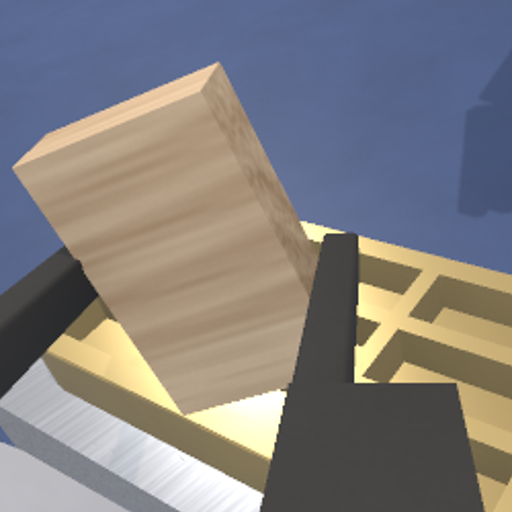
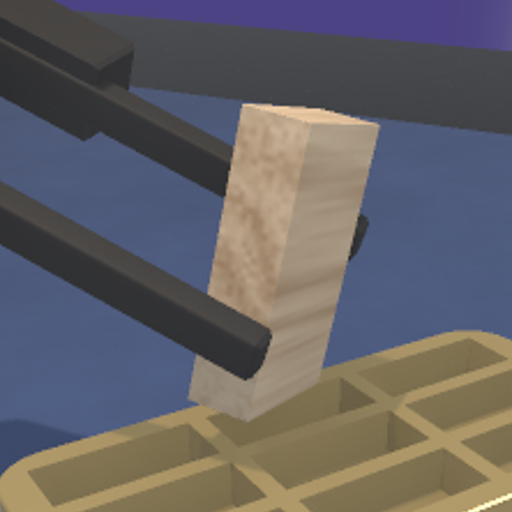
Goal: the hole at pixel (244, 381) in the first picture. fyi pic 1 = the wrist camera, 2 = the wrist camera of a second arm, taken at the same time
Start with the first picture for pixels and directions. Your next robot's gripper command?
Swing the held object's tail end 9° right and 12° to the near side, pivoting on its lower end. Turn it 31° clockwise, as seen from its tail end. Move the held object 5.4 mm left and 7.3 mm to the far side. Then slide it straight in.
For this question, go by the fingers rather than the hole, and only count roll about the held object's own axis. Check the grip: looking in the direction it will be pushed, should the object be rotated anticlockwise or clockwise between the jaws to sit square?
It should be rotated anticlockwise between the jaws.
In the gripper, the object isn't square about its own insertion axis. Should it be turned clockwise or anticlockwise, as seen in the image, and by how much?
anticlockwise, 2°
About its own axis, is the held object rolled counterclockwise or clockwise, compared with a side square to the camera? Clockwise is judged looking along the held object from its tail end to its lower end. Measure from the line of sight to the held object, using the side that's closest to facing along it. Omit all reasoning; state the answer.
clockwise
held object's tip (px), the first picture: (268, 370)
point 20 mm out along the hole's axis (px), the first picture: (217, 313)
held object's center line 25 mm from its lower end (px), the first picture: (210, 272)
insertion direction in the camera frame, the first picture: [0.20, 0.76, 0.62]
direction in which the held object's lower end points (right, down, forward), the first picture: [0.40, 0.79, 0.46]
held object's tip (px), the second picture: (257, 391)
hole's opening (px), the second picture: (292, 409)
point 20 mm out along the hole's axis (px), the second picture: (292, 328)
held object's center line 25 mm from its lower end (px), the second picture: (280, 279)
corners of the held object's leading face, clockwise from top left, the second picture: (187, 399), (265, 364), (318, 383), (247, 422)
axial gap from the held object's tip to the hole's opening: 7.4 mm
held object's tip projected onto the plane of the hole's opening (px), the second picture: (257, 420)
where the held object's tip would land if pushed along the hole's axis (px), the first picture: (277, 395)
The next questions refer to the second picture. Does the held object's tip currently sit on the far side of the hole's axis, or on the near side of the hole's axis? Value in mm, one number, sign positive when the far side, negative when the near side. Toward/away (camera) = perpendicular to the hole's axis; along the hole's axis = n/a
-4.7
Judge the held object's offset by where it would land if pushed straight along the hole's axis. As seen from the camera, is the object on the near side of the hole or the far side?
near
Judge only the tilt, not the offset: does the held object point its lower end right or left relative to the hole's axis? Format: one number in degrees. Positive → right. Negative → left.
-12
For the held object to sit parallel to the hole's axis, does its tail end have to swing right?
no
